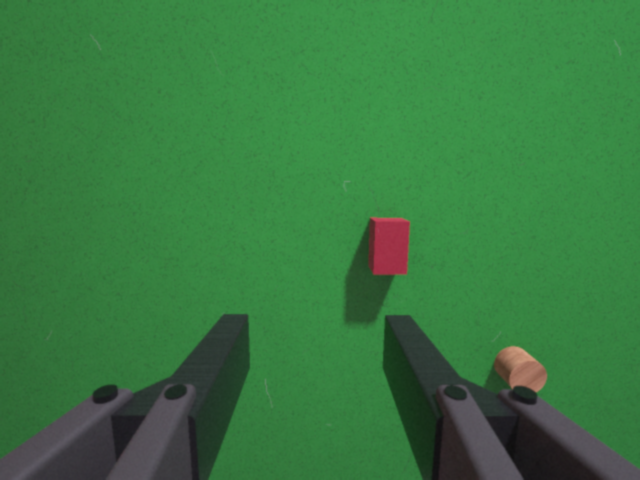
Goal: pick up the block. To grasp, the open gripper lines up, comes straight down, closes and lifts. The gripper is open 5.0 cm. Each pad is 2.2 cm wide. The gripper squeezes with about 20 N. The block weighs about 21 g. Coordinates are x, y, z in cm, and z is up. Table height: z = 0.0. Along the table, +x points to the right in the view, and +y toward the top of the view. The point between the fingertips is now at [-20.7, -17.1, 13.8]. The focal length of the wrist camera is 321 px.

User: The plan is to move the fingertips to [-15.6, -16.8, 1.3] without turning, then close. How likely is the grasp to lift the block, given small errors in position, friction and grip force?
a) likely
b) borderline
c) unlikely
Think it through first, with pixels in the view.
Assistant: Open fingertips: [351, 257] and [417, 257]
Their height above the table: 1.3 cm
Way in: clear.
The fingers overlap it by 1.1 cm from their tips.
Width at the pads: 2.4 cm
Once gripped, the pads press on it head-on.
Weight: about 21 g
Center of mass: [387, 245], 1.1 cm horizontally from the middle of where it's gripped
The pads can hold that.
Answer: a

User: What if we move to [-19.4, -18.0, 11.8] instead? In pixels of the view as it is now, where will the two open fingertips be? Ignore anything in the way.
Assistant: [289, 338] and [402, 338]

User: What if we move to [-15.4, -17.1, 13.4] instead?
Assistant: [387, 335] and [515, 336]
